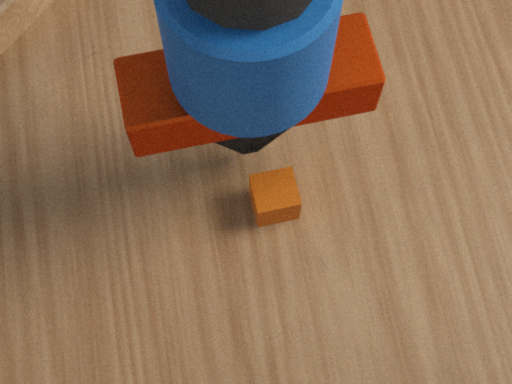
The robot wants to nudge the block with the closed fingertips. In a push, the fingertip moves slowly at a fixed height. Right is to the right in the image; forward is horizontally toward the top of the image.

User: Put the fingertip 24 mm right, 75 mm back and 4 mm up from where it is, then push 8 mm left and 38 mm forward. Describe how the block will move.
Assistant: It slides along with almost no turn.
